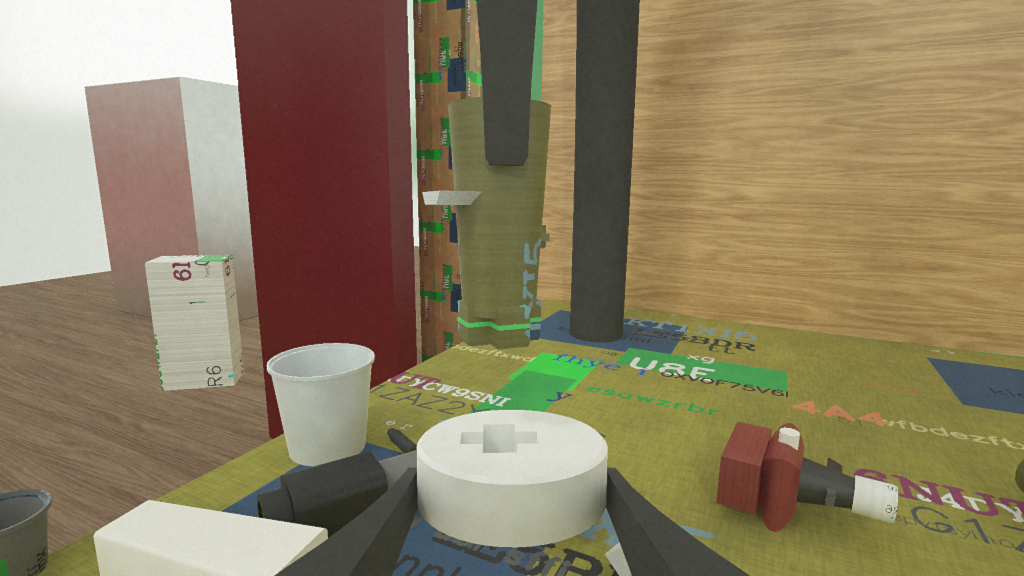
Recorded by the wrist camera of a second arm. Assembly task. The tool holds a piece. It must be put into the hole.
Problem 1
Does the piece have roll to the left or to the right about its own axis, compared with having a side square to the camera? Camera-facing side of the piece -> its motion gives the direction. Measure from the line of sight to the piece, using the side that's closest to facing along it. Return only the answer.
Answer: Right
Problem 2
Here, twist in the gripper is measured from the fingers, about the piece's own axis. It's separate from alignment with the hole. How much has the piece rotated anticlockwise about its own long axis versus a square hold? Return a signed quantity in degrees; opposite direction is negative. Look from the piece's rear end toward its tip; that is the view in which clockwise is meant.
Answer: 21.2
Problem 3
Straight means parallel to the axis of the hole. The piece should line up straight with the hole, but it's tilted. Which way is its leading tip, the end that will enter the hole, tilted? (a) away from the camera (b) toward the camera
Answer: a
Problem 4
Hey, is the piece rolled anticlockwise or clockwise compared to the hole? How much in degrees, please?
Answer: Anticlockwise, 21.2 deg
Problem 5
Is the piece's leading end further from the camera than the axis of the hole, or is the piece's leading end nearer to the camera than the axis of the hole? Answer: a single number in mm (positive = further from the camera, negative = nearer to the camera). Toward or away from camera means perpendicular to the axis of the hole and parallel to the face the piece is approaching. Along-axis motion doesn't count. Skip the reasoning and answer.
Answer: 4.0
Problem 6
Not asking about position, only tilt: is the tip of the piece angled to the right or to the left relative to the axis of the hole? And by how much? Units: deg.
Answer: Left, 0.2 deg
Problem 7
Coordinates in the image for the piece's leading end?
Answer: (499, 339)
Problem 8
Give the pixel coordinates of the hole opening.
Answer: (499, 437)
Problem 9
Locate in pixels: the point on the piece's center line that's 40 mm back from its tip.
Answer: (499, 193)
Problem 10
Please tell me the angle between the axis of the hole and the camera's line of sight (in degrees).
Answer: 69.3 deg
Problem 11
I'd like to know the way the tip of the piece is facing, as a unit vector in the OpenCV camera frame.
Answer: [-0.01, 0.99, 0.15]
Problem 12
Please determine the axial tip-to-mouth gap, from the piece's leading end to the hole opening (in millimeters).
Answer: 26.5 mm
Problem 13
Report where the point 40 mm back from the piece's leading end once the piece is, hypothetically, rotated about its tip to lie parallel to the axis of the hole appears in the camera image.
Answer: (499, 193)
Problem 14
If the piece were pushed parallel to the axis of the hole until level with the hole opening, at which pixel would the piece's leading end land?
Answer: (499, 432)
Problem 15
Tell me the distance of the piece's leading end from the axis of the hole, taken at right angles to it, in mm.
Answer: 4.0 mm
